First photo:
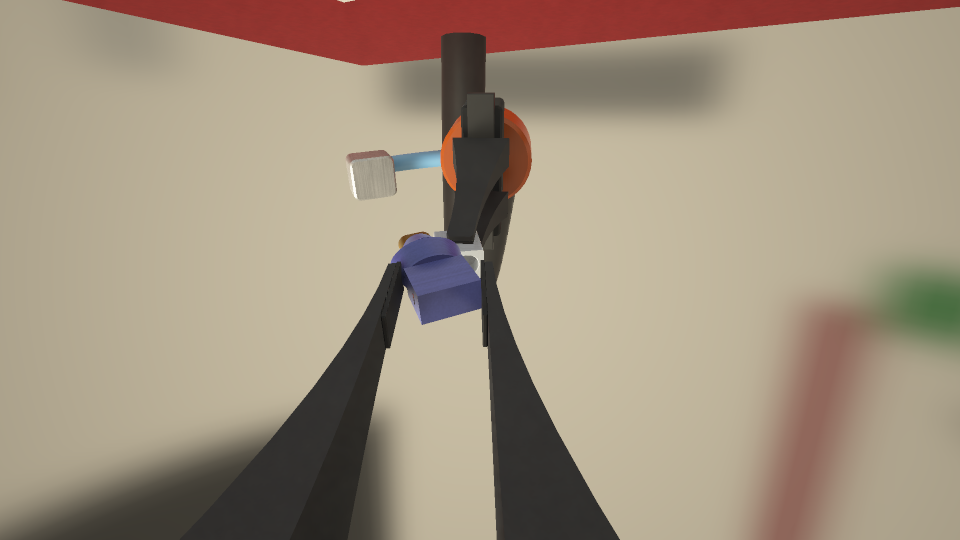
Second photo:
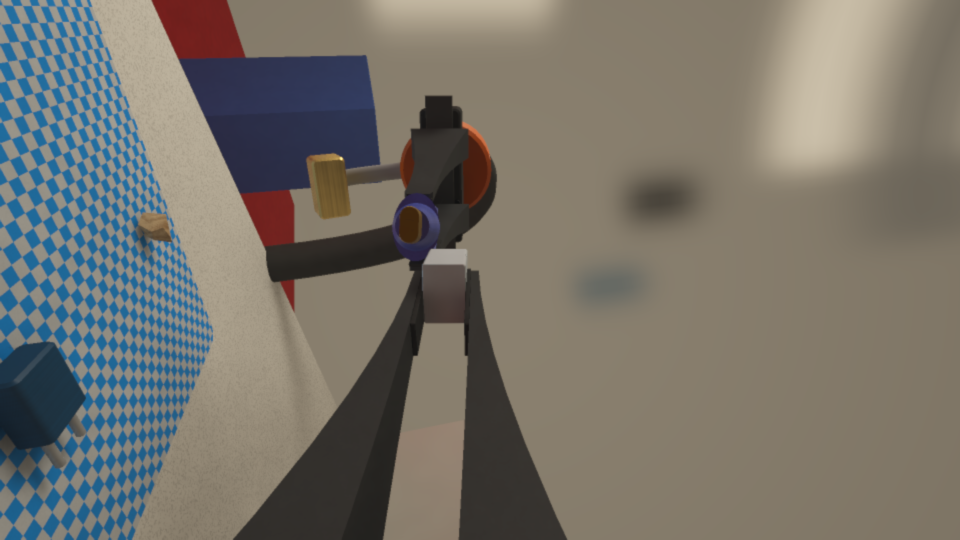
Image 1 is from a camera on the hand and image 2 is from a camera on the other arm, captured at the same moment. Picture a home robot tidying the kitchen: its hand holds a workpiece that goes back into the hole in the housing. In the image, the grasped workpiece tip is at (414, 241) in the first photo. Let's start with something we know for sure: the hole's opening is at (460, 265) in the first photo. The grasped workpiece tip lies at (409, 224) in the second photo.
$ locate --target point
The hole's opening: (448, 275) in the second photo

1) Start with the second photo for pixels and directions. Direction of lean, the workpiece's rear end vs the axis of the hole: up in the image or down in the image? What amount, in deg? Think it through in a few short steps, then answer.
Tip at (409, 224)
50 mm back along its center line: (424, 230)
If it were straight, that would be at (424, 208)
The difference has a component of 21.7 px down in the image
At about 1.98 px/mm, that's 21.7 / 1.98 = 11.0 mm
Its rear end leans asin(11.0 / 50) = 13° that way, so its tip points up in the image
Answer: down, 13°
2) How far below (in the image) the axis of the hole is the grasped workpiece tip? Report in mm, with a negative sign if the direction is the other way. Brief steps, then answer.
Tip at (409, 224), hole at (448, 275)
Gap along the axis ≈ 1.7 mm
Pushed straight in, it lands at (408, 225)
Its miss has a component of 50.4 px up in the image
Scale that way ≈ 2.47 px/mm
Offset = 50.4 / 2.47 = 20.4 mm
Answer: -20.4
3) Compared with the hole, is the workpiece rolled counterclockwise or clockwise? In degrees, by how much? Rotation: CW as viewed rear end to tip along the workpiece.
counterclockwise, 3°
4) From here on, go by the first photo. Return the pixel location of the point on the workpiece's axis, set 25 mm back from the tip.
(429, 266)
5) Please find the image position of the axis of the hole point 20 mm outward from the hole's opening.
(466, 288)
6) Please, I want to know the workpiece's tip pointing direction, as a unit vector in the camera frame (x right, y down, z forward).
[-0.37, -0.46, 0.81]
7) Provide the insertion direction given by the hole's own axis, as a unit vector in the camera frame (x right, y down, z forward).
[-0.15, -0.49, 0.86]
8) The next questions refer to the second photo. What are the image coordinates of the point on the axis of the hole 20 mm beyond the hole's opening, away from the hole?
(451, 263)
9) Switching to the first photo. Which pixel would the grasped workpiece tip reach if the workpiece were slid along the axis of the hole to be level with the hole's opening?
(414, 239)
